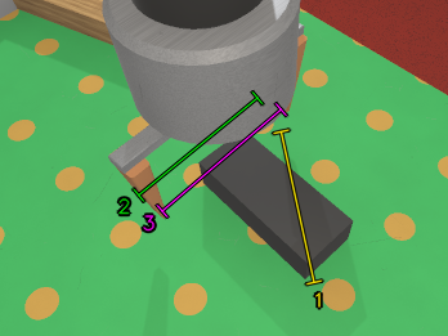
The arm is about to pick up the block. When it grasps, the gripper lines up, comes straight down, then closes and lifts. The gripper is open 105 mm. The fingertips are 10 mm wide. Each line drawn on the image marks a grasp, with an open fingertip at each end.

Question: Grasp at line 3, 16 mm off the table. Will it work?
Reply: Yes
